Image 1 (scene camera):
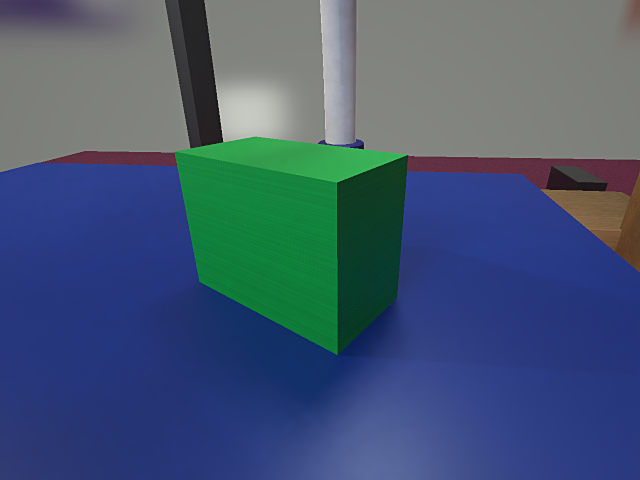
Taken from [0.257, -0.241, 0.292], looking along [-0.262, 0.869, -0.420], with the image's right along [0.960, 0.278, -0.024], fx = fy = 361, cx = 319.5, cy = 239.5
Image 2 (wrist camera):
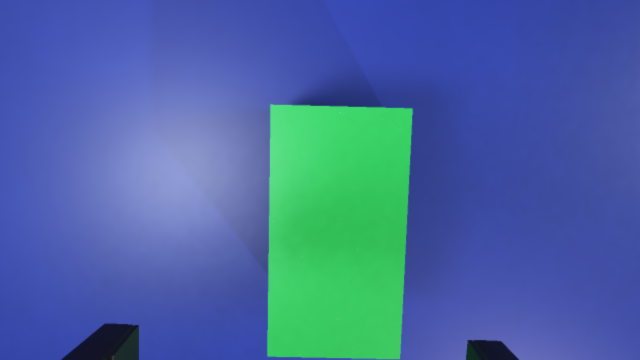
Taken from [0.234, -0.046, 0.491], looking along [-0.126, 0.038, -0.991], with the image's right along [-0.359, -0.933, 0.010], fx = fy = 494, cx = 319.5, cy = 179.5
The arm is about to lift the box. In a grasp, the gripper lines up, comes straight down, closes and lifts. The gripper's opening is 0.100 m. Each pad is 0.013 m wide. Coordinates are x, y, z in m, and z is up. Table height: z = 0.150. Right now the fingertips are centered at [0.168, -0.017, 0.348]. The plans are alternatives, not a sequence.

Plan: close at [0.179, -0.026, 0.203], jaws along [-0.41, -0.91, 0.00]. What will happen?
It's held firmly, and lifts cleanly.

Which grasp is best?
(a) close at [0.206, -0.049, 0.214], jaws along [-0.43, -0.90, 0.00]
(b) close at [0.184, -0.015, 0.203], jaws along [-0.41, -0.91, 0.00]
(a)

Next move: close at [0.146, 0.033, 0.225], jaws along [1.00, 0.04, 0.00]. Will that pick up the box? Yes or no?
No

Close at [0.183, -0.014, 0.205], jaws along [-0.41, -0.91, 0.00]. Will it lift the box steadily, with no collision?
No.

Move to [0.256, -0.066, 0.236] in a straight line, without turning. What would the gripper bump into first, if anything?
Nothing

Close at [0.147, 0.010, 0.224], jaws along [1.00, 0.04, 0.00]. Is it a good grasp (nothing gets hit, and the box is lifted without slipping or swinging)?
No.

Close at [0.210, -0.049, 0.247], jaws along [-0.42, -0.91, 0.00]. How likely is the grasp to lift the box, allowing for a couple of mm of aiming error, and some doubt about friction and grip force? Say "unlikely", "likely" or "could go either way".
could go either way

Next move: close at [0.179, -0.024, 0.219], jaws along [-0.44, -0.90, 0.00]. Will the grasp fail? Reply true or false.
false

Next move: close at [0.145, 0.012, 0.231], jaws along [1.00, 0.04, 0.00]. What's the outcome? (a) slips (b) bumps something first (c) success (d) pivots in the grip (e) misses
a

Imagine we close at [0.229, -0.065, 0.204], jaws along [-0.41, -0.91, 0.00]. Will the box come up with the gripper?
Yes.

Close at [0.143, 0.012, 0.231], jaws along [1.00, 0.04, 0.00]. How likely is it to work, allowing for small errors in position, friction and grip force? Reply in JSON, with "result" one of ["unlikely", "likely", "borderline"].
{"result": "unlikely"}

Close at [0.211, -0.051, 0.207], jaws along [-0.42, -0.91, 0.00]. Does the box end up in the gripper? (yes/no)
yes

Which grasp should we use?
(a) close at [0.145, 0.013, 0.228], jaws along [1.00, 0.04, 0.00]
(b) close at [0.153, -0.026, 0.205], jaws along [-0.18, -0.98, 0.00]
(b)
